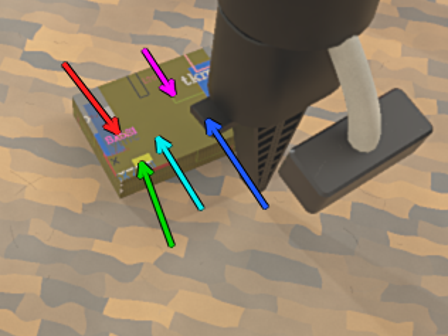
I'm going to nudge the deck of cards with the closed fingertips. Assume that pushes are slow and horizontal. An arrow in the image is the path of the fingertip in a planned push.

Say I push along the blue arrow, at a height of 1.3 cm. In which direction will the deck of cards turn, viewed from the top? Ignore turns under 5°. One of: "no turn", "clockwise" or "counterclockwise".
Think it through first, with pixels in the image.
The push goes from (265, 206) to (208, 121).
In the image, it goes mostly up.
The center of mass is at (166, 118).
The push's line passes right of the center of mass.
Pushing up, right of the center of mass, turns it counterclockwise.
Answer: counterclockwise
